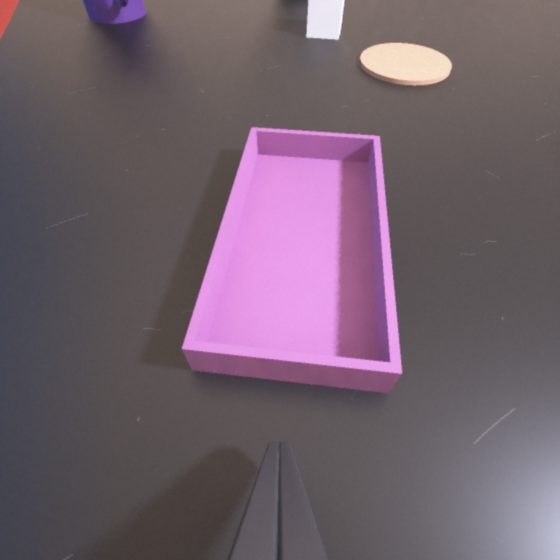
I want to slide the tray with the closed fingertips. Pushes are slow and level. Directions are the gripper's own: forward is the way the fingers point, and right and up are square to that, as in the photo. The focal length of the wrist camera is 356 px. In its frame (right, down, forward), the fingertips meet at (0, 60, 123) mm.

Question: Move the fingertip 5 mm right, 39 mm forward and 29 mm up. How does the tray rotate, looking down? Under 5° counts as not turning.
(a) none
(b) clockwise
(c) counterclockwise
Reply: a
